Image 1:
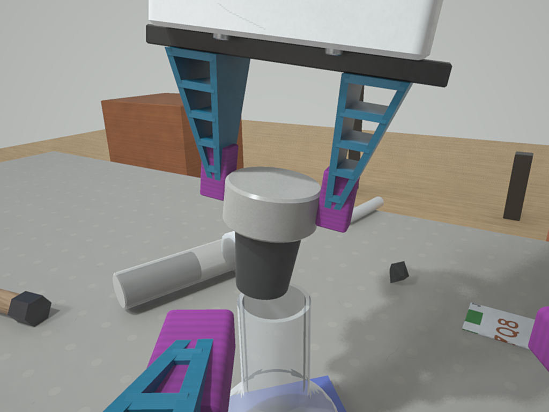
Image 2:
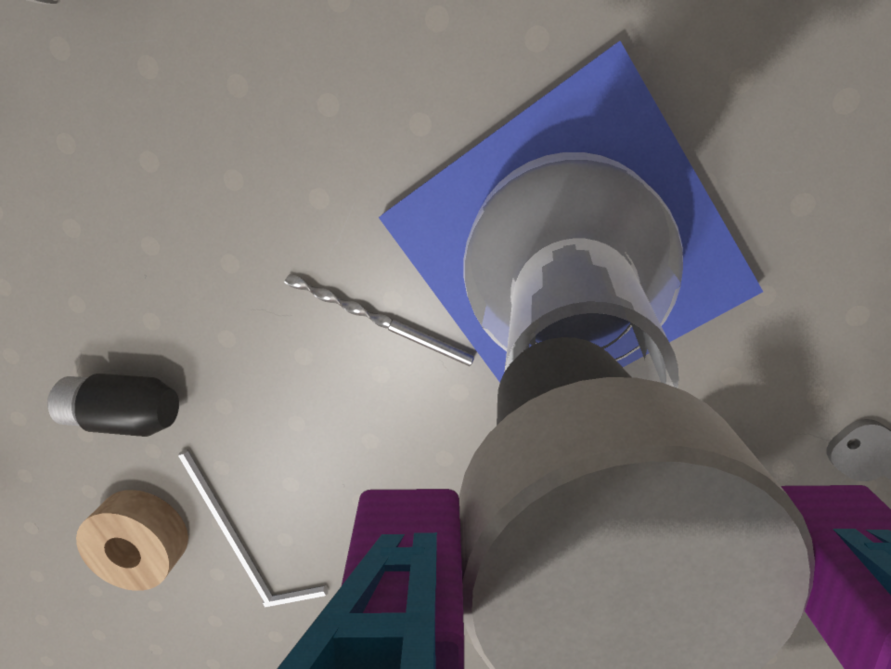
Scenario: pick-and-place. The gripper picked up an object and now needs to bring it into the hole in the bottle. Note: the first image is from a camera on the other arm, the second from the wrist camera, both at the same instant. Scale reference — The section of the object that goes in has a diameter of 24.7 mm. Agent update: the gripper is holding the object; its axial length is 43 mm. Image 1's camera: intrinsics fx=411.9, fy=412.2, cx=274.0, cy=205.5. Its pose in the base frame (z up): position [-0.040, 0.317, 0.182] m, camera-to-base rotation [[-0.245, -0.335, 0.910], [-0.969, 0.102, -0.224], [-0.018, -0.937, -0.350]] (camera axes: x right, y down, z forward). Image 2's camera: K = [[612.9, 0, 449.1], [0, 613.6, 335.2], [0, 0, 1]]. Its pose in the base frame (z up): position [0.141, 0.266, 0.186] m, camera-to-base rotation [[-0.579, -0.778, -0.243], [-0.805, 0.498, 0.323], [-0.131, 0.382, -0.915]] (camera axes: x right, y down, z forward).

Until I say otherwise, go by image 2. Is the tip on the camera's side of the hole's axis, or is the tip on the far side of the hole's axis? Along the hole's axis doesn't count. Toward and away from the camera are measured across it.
camera's side

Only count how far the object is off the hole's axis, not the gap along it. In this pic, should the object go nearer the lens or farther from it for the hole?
Farther

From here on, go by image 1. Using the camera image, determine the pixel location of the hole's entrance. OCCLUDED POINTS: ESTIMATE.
(274,300)

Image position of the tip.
(262,284)

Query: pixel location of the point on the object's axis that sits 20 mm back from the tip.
(267,239)

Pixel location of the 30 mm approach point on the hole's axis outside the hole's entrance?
(272,230)

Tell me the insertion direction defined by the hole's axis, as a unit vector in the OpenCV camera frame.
[0.02, 0.94, 0.35]

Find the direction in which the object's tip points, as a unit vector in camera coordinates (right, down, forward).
[-0.11, 0.92, 0.39]

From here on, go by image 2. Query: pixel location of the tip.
(561,396)

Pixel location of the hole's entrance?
(589,382)

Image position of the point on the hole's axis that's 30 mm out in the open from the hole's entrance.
(608,489)

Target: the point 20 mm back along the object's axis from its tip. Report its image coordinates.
(587,467)

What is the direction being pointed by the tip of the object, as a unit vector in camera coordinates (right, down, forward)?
[-0.01, -0.38, 0.93]

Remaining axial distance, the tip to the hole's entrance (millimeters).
6 mm

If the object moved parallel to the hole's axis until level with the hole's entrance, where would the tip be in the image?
(560,379)

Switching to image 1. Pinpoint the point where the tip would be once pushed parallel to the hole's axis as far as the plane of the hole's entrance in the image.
(262,297)

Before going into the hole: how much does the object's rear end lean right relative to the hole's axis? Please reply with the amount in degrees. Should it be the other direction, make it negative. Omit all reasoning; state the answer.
7.5

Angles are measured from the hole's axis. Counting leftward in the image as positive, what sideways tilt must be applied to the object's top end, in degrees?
7.5°
